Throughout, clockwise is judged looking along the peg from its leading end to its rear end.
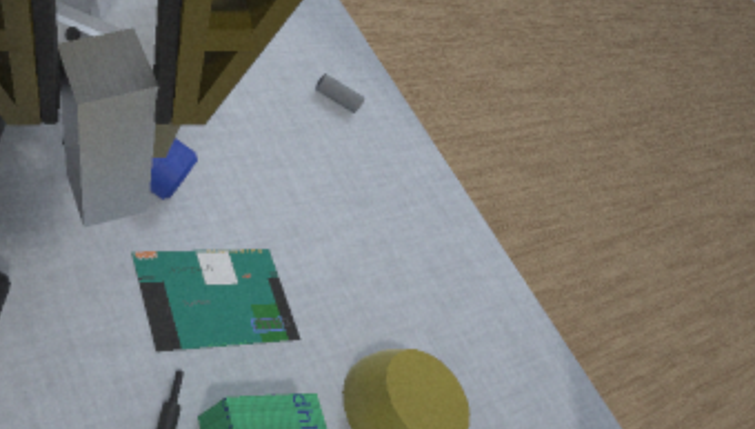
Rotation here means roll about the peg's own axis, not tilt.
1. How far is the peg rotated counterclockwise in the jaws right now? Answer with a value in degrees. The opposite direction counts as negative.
-16
